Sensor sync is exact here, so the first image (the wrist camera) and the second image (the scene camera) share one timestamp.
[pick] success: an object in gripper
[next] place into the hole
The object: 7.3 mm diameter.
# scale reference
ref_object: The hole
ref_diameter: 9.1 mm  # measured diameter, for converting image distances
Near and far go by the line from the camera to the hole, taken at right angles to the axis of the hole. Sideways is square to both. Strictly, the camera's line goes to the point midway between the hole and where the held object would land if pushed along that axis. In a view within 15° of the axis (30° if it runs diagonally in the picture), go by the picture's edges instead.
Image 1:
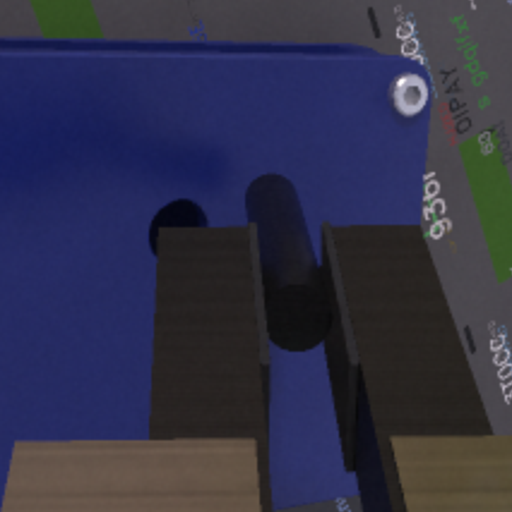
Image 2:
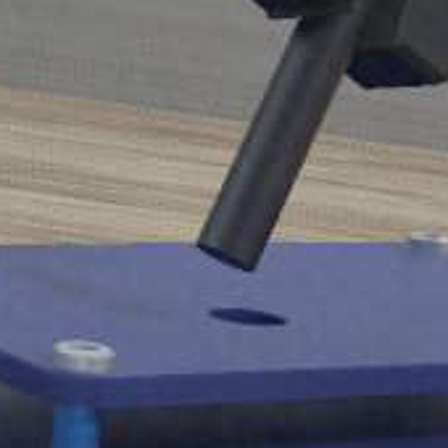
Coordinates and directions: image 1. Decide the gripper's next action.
Swing the object's rear end 15° up in the image and 21° farther from the camera, pivoting on its tip. Move the object 10.2 mm down in the image and 5.0 mm closer to the camera. Then push it straight in.
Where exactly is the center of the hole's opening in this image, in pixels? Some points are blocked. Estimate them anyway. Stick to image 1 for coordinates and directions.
(179, 232)
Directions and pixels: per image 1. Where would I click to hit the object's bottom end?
(271, 199)
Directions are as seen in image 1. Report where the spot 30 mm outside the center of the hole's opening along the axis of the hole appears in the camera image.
(289, 305)
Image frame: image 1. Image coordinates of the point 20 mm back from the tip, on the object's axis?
(282, 250)
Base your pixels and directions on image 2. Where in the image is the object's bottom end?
(224, 257)
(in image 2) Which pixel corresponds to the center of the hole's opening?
(247, 316)
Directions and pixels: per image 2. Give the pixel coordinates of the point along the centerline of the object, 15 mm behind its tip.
(280, 136)
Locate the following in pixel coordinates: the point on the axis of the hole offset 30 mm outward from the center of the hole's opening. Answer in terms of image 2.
(278, 55)
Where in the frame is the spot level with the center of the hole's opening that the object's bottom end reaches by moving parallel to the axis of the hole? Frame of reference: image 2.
(216, 331)
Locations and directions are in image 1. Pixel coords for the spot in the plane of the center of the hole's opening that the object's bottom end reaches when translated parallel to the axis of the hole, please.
(242, 184)
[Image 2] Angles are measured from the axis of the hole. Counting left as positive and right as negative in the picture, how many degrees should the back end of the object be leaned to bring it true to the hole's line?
18°
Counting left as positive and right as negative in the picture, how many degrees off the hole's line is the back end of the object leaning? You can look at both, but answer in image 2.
-18°
